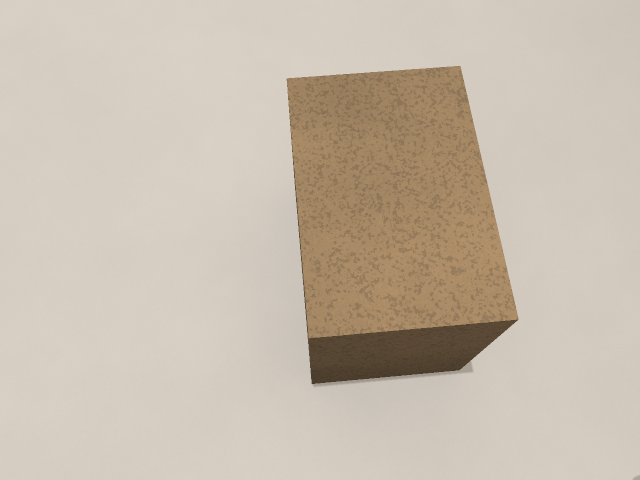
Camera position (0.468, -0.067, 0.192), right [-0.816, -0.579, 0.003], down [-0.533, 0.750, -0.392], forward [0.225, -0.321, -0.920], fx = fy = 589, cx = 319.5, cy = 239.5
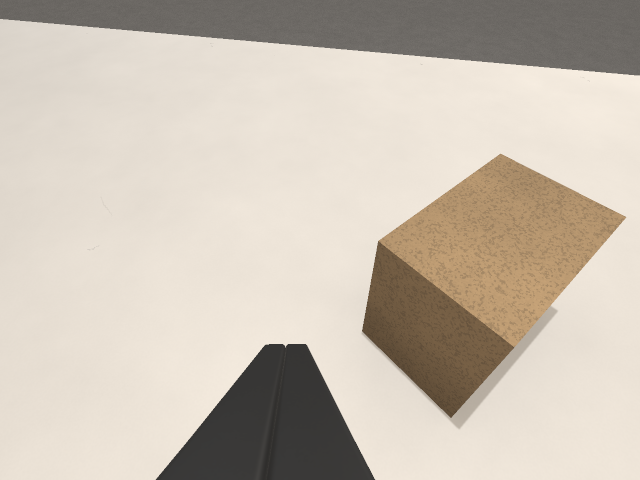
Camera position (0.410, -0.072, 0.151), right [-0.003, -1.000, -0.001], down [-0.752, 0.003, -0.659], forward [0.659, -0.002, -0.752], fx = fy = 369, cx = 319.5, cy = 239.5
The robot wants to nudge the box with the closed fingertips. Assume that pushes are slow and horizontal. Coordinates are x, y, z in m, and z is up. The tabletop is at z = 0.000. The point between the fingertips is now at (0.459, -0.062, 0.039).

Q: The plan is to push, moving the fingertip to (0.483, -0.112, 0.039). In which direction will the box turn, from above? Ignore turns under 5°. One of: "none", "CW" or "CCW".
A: none
